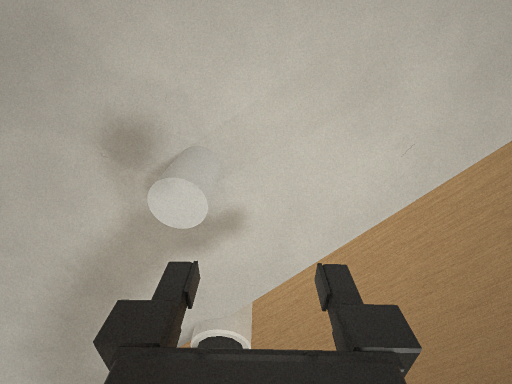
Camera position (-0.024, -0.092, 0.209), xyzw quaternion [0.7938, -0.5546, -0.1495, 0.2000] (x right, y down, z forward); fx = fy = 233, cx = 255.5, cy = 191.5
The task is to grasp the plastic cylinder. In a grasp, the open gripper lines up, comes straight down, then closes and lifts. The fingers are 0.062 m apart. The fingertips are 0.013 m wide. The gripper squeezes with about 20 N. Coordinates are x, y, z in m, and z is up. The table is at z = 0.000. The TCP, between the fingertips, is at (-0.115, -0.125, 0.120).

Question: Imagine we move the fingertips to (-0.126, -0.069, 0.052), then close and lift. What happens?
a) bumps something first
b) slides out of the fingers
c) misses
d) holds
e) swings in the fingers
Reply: d

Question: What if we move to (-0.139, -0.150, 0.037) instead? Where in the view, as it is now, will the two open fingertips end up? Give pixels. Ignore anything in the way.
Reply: (241, 223) and (309, 224)

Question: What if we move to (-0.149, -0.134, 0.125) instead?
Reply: (200, 317) and (305, 319)

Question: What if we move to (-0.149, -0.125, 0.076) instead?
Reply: (202, 254) and (283, 255)

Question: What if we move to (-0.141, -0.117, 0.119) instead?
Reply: (176, 294) and (283, 296)

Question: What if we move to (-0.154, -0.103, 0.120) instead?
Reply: (149, 303) and (253, 305)

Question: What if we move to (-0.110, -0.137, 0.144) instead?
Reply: (217, 309) and (358, 312)

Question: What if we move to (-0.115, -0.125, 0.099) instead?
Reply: (207, 243) and (308, 244)

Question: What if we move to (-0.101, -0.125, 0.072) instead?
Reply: (220, 201) and (310, 202)
